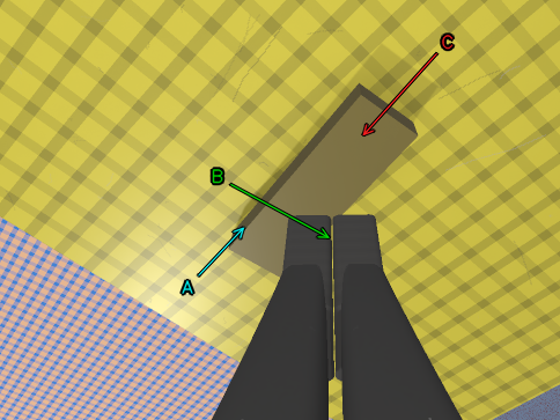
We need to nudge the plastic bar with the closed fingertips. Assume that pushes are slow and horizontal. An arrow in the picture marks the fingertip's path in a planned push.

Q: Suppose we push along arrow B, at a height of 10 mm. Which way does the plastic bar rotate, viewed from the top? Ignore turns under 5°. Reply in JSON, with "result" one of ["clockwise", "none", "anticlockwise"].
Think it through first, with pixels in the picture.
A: The push goes from [230, 184] to [328, 237].
In the picture, it goes mostly right.
The center of mass is at [317, 188].
The push's line passes below the center of mass.
Pushing right, below the center of mass, turns it counterclockwise.
Answer: {"result": "anticlockwise"}
